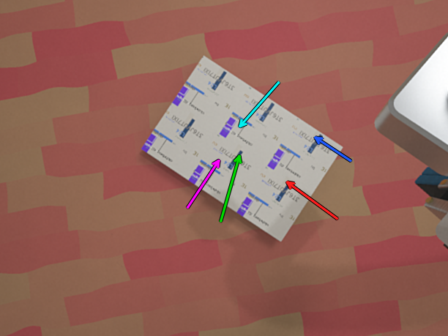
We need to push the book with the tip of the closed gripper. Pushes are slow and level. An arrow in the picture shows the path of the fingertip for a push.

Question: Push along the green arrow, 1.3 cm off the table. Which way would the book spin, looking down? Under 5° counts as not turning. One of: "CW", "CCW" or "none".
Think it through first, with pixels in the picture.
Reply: The push goes from (220, 221) to (239, 156).
In the picture, it goes mostly up.
The center of mass is at (241, 148).
The push's line passes through the center of mass.
Pushing up, through the center of mass, slides it with almost no turn.
Answer: none
